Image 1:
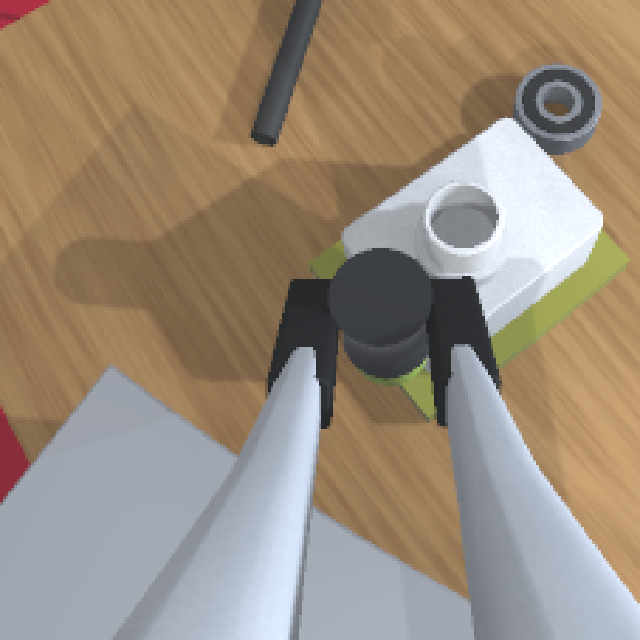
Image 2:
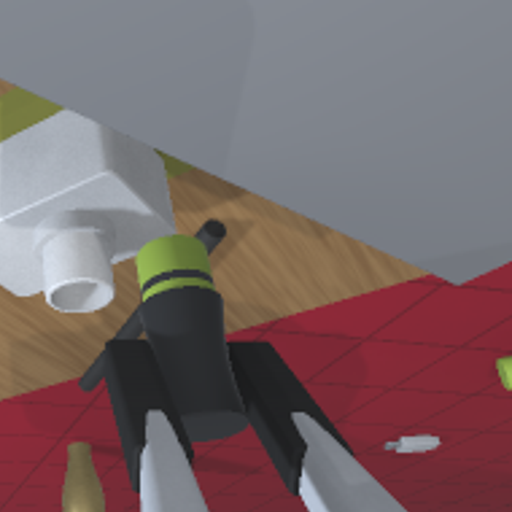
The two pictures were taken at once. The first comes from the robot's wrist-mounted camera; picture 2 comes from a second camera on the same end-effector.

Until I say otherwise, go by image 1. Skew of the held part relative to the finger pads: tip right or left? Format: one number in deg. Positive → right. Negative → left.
2.6

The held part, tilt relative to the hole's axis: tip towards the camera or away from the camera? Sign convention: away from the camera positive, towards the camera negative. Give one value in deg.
0.0

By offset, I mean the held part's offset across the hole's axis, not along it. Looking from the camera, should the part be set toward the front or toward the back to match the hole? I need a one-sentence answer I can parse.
It should be set toward the back.

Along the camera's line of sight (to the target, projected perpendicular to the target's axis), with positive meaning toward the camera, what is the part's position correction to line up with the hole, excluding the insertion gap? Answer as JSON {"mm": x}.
{"mm": -30.1}
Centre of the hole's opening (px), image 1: [463, 216]
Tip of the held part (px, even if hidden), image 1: [390, 351]
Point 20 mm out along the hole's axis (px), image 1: [467, 177]
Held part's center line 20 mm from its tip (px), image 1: [385, 323]
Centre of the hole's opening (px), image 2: [80, 297]
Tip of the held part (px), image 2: [170, 253]
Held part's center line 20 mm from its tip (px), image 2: [187, 343]
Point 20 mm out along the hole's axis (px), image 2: [87, 375]
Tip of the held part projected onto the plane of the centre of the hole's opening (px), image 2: [165, 223]
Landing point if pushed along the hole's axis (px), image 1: [391, 359]
